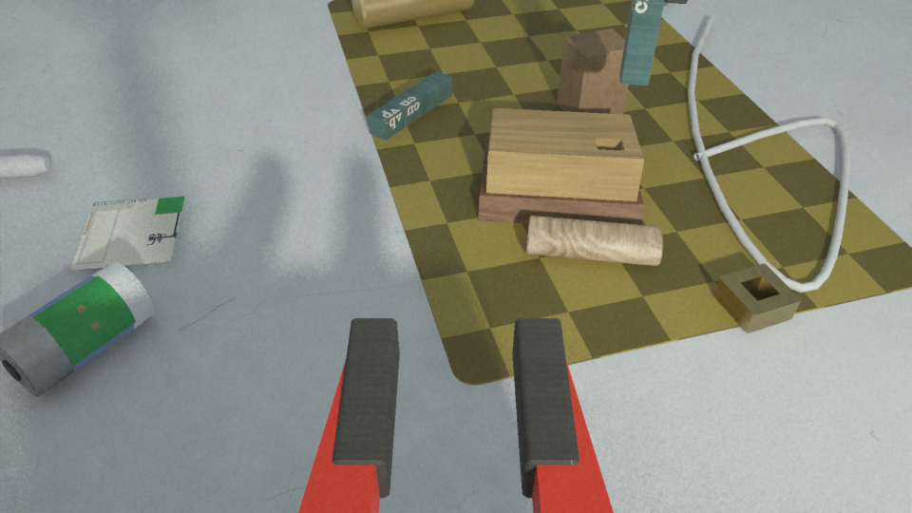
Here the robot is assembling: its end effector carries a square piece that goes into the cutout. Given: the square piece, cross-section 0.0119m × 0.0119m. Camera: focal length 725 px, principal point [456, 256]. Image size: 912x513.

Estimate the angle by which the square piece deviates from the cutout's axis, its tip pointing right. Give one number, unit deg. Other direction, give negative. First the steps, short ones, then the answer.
Tip at [633, 79]
30 mm back along its center line: [646, 9]
If it were straight, that would be at [645, 9]
The difference has a component of 1.2 px right
At about 2.48 px/mm, that's 1.2 / 2.48 = 0.5 mm
Its tail end leans asin(0.5 / 30) = 1° that way, so its tip points left
Answer: -1

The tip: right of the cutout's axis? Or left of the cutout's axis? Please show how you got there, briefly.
Tip at [633, 79], cutout at [609, 144]
Gap along the axis ≈ 31.8 mm
Pushed straight in, it lands at [623, 146]
Its miss has a component of 13.4 px right
Scale that way ≈ 2.21 px/mm
Offset = 13.4 / 2.21 = 6.1 mm
Answer: right

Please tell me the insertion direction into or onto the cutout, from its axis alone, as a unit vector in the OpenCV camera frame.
[-0.02, 0.83, 0.55]

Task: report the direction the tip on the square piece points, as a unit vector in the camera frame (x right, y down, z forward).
[-0.03, 0.83, 0.56]
